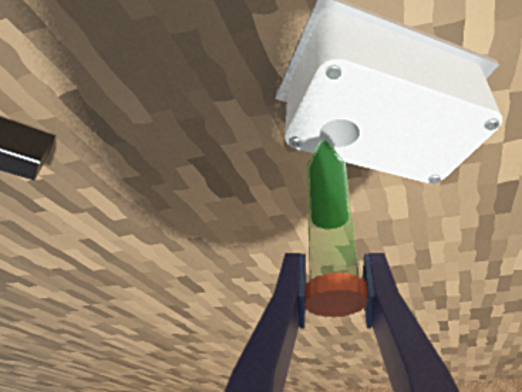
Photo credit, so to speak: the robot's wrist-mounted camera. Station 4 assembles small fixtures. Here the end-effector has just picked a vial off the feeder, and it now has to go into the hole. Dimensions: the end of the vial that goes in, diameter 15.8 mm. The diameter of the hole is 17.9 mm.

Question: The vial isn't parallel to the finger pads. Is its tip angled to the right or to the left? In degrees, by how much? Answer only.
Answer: left, 2.4 degrees
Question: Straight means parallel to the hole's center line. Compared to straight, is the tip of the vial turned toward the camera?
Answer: No
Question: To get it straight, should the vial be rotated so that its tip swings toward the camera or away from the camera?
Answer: Toward the camera
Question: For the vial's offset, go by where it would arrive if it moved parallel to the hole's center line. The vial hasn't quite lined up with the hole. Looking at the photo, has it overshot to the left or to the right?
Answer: It has overshot to the left.
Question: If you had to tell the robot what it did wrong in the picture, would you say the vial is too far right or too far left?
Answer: I'd say it's too far left.
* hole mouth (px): (339, 133)
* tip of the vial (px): (324, 142)
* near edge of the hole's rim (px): (339, 119)
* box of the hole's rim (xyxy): [319, 119, 360, 147]
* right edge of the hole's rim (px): (360, 132)
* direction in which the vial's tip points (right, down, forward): [-0.04, -0.73, 0.69]
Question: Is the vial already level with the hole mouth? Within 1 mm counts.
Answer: no
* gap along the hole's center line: 5.4 mm
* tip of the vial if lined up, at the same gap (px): (340, 143)
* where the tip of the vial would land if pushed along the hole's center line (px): (324, 133)
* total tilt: 4.4 degrees
